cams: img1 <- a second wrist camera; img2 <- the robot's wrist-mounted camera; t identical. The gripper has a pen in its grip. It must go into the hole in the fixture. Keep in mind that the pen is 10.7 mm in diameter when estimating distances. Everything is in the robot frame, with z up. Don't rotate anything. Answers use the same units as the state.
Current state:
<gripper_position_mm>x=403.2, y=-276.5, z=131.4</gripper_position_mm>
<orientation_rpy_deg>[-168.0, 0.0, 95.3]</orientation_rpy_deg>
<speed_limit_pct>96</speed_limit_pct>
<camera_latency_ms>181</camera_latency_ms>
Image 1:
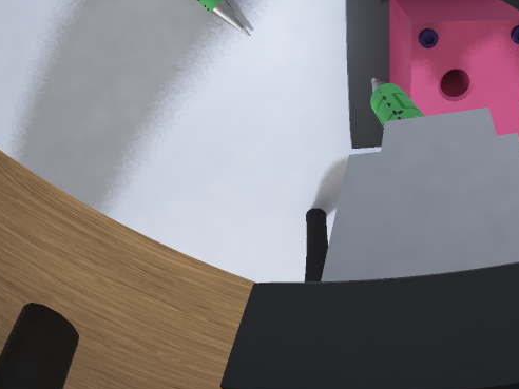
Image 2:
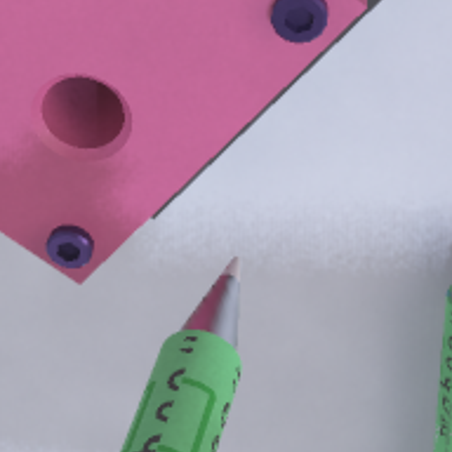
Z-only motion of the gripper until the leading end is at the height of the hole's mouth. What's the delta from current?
x=0.0, y=0.0, z=-0.2
